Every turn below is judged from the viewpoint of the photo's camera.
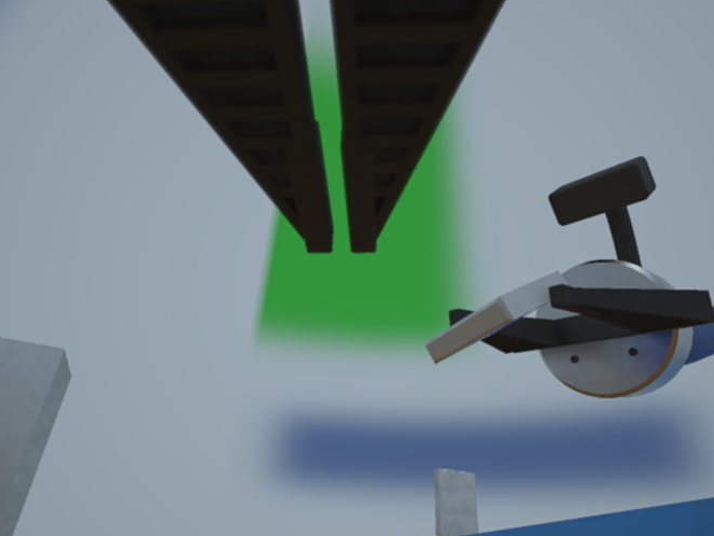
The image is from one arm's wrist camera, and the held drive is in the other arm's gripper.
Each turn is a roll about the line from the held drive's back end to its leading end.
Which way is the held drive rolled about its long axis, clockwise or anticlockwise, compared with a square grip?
Anticlockwise
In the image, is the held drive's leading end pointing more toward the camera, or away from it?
Toward
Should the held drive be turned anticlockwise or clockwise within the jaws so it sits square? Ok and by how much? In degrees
Clockwise, 16.2°
